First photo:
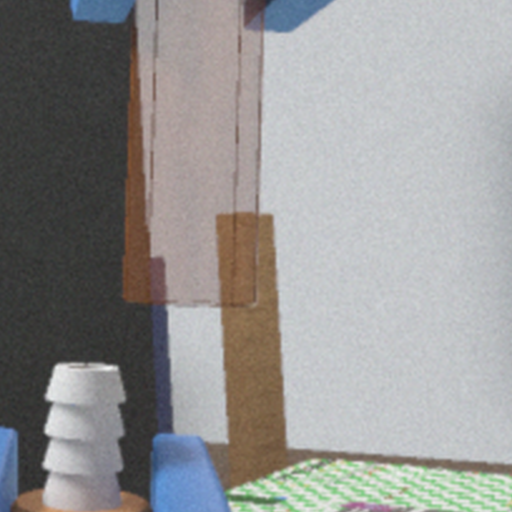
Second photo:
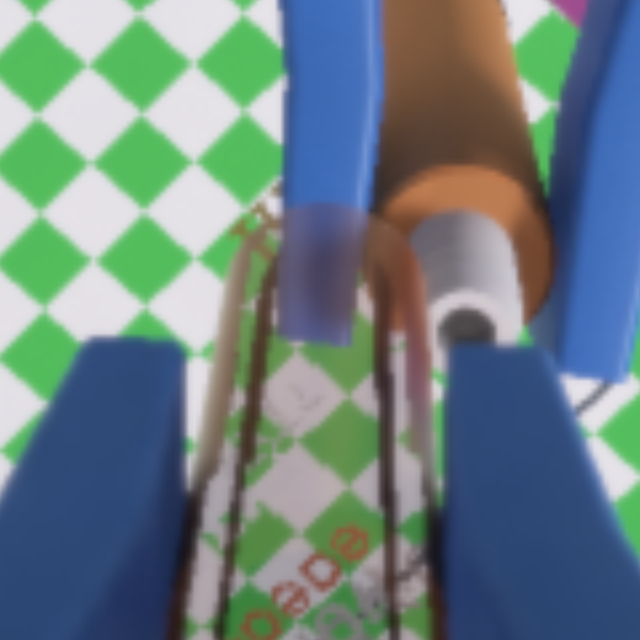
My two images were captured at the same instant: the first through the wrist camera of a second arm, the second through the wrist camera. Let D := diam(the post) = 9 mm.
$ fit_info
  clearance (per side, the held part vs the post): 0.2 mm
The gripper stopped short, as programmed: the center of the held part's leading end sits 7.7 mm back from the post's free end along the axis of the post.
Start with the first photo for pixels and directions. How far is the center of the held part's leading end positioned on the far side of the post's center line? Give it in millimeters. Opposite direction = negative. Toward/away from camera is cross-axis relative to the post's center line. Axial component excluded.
-4

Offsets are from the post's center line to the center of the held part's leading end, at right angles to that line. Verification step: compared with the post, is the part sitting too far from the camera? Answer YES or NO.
NO

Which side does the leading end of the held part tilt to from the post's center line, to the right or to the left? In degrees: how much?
0°

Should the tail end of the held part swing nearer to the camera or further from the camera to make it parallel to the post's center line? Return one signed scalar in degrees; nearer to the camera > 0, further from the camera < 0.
0

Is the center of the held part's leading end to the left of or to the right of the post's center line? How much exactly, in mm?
right, 11 mm

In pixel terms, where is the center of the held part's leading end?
(189, 303)

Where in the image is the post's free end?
(86, 367)

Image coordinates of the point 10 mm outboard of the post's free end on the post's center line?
(90, 278)

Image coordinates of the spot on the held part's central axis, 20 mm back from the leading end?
(195, 120)

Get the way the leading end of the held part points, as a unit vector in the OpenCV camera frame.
[-0.03, 1.00, -0.05]

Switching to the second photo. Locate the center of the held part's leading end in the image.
(325, 298)

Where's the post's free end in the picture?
(466, 335)

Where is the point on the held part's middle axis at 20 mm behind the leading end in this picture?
(318, 421)

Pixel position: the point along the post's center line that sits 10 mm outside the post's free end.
(471, 392)

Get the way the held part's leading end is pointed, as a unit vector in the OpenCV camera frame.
[0.02, -0.19, 0.98]

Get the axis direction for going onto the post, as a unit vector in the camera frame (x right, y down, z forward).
[0.02, -0.19, 0.98]

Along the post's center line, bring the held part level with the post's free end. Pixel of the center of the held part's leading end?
(327, 258)

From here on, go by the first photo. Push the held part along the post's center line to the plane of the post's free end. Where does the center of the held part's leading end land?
(187, 375)

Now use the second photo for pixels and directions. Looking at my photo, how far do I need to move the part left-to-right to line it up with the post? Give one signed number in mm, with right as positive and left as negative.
+10 mm

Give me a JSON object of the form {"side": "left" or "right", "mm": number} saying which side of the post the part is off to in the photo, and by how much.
{"side": "left", "mm": 10}
